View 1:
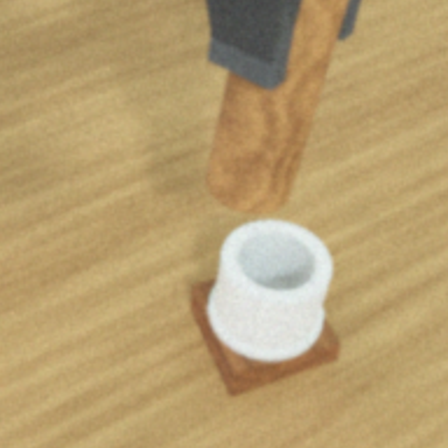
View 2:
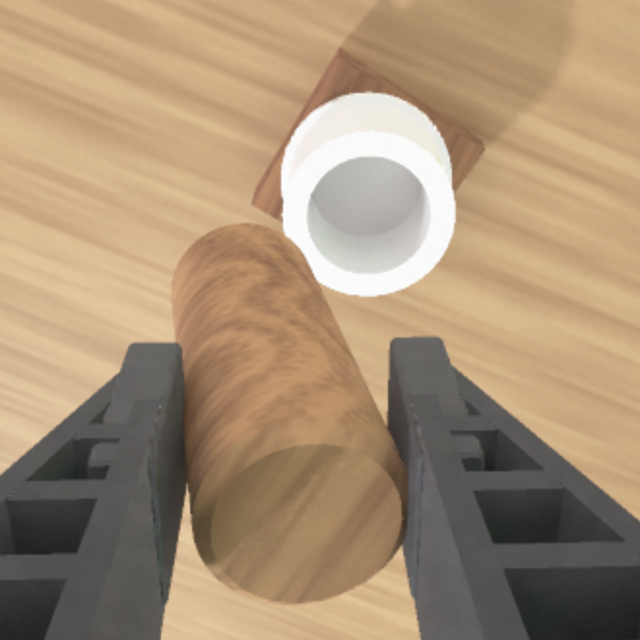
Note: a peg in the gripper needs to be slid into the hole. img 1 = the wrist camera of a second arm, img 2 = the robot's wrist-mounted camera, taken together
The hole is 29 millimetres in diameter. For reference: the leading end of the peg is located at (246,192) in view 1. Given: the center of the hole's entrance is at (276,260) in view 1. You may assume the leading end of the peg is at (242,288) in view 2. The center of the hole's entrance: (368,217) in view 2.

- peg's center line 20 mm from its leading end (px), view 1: (261,134)
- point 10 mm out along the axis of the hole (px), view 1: (281,241)
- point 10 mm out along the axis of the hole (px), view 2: (369,232)
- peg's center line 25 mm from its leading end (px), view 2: (258,345)
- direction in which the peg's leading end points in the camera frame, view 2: [-0.16, -0.44, 0.88]
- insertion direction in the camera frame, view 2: [0.04, -0.47, 0.88]
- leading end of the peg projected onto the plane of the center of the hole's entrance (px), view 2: (262,203)
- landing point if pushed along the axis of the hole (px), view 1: (229,295)
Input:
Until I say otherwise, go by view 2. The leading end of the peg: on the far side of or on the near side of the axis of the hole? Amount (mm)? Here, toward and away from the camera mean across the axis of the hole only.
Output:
1.3 mm to the near side
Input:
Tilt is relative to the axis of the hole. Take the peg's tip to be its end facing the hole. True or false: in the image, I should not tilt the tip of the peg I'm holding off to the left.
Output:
True
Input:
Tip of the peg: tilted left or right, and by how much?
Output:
Left by 11°
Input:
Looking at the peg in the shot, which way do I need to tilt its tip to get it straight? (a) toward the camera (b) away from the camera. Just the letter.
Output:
a
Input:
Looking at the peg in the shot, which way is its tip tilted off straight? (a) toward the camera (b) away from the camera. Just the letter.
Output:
b
